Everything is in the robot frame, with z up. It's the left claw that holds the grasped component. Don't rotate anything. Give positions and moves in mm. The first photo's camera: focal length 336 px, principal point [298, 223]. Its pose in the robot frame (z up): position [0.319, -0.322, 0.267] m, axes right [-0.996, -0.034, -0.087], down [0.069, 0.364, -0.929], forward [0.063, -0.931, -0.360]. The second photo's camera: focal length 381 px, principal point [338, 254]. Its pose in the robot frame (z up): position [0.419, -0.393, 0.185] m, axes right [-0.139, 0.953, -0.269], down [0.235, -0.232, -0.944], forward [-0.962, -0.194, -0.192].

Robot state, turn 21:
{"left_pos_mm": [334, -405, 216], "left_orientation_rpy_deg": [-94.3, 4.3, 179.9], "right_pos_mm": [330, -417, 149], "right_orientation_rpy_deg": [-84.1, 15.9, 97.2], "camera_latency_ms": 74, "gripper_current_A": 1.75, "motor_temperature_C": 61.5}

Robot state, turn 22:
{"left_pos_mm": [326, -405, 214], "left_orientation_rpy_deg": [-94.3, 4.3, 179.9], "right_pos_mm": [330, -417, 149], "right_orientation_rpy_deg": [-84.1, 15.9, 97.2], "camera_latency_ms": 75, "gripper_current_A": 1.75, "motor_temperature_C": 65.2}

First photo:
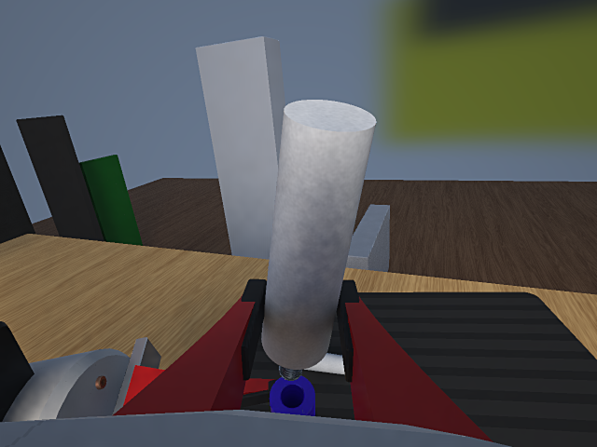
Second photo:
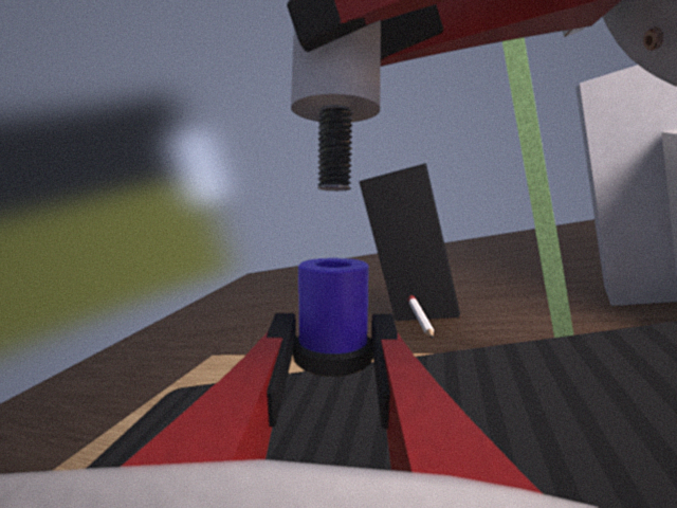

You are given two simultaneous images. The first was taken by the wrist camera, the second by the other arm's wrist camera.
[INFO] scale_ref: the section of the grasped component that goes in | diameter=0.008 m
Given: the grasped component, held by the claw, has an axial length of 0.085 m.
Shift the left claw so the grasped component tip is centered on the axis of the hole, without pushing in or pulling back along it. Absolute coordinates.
[326, -405, 214]
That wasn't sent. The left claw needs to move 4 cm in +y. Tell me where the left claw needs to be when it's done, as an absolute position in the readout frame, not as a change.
[326, -365, 214]
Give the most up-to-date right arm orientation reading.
[-84.1, 15.9, 97.2]
